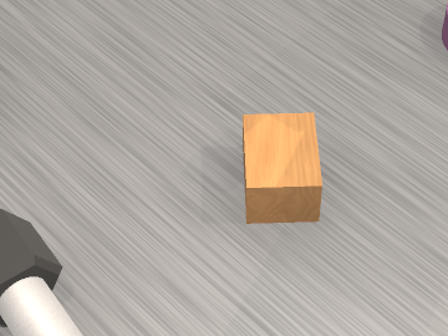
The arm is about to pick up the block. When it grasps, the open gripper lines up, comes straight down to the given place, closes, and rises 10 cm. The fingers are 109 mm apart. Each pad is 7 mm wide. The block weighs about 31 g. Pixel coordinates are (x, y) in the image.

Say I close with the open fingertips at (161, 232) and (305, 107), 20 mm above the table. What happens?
It slips out as the fingers close.
